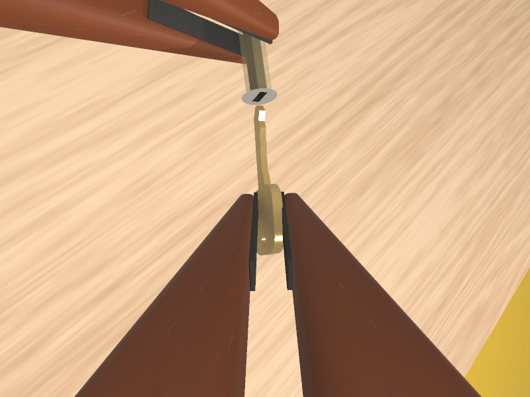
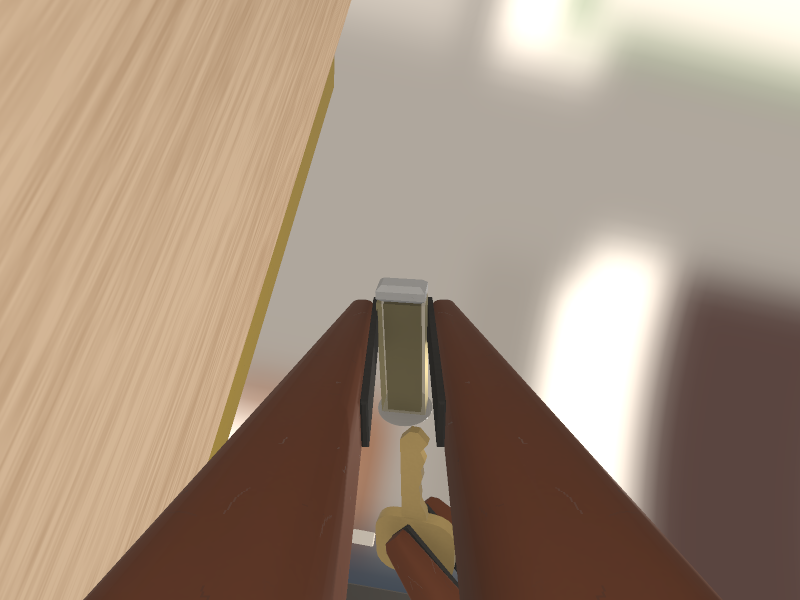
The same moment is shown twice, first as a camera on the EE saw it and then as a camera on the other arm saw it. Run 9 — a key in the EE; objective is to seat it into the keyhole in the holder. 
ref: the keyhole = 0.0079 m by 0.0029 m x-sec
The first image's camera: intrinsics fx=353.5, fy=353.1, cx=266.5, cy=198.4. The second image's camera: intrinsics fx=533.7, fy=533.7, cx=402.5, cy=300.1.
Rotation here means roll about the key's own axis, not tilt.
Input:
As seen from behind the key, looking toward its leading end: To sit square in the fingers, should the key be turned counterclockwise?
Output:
Yes
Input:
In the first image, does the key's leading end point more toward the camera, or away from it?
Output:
Away
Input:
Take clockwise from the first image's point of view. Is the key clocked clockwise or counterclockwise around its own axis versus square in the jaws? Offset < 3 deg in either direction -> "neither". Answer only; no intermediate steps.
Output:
Clockwise
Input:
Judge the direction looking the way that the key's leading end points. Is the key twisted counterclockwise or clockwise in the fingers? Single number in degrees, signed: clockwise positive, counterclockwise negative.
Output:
19
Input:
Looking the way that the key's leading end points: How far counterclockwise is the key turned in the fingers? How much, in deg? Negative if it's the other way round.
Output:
-19
